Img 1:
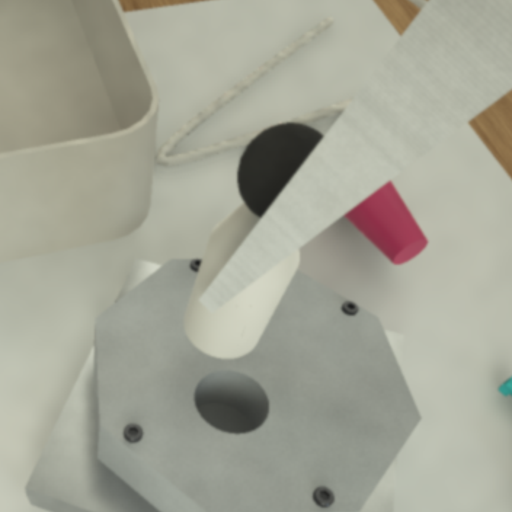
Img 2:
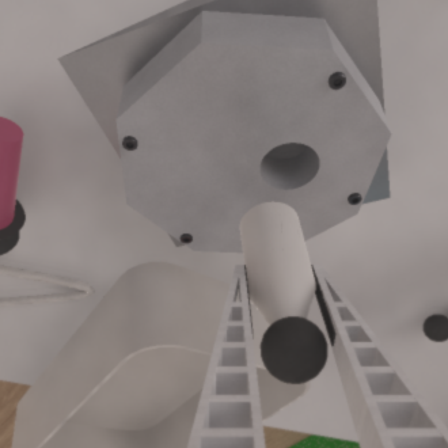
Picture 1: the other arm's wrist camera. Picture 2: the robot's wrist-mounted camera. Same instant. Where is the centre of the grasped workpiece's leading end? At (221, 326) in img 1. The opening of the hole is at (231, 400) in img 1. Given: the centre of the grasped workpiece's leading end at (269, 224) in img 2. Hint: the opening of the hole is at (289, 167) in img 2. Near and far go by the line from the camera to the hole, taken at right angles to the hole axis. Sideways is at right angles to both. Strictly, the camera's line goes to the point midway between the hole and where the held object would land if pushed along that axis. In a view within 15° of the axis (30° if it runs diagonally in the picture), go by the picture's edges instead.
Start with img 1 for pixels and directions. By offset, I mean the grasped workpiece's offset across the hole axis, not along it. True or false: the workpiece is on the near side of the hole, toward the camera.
False
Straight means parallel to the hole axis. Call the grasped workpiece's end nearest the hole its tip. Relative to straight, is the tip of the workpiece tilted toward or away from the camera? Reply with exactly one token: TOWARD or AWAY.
AWAY
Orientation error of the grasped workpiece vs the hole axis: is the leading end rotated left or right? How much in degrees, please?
Left, 4 degrees
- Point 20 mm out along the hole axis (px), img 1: (245, 366)
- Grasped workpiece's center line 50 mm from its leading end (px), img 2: (287, 317)
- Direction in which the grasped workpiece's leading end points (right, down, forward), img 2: [-0.05, -0.74, 0.67]
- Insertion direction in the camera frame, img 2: [0.00, -0.79, 0.61]
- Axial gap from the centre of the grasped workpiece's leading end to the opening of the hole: 19.8 mm
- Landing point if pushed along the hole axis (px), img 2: (265, 192)
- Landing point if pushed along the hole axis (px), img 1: (210, 362)
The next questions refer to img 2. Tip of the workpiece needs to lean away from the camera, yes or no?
No
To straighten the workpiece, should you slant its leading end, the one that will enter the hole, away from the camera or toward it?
toward
